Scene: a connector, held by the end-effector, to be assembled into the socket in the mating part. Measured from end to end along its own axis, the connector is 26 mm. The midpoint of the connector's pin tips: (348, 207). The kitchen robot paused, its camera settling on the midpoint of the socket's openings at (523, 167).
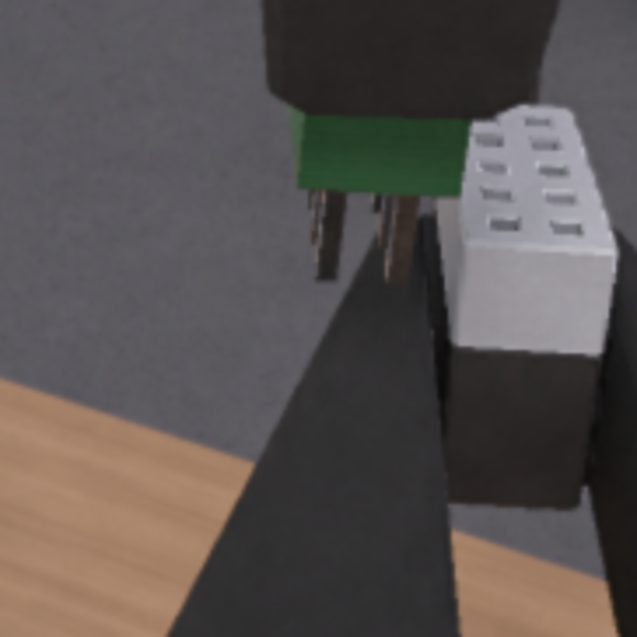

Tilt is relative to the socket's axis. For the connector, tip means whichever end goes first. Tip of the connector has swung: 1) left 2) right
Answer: 1
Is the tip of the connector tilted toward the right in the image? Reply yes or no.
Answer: no
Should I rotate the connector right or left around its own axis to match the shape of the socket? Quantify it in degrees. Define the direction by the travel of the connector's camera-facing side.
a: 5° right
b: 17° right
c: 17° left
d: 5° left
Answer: d
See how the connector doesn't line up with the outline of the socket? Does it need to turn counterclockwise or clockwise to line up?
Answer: clockwise
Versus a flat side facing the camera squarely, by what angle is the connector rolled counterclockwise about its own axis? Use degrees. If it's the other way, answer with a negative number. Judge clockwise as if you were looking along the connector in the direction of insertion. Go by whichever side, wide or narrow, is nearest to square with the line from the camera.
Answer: 8
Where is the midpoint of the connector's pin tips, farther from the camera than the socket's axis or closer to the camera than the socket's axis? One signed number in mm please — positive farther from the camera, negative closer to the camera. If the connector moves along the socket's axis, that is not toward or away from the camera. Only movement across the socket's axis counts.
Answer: -12.1
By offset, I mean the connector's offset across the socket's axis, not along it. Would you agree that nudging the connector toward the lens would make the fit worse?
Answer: Yes
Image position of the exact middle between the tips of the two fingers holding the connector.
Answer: (370, 22)
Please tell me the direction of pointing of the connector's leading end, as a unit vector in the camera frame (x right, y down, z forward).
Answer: [-0.11, 0.93, 0.36]
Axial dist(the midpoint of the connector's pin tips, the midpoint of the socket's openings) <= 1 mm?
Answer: Yes
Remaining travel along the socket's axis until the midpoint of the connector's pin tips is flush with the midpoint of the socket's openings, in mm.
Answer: 0.7 mm
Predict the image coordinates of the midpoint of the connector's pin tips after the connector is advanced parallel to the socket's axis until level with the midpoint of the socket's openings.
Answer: (348, 215)
